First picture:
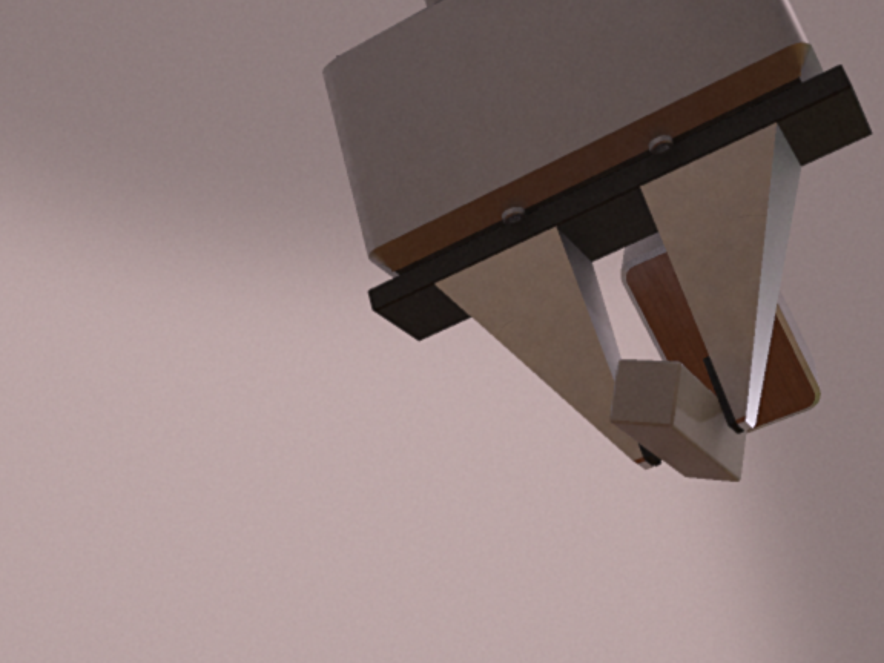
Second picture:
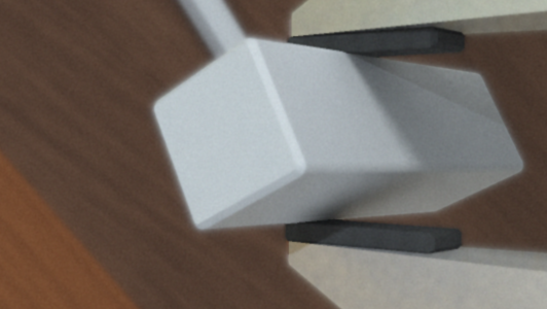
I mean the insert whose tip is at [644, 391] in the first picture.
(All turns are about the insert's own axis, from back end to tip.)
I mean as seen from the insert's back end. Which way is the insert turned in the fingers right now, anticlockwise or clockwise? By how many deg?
anticlockwise, 27°

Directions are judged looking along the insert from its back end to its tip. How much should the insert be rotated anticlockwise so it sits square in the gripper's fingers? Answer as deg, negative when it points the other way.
-27
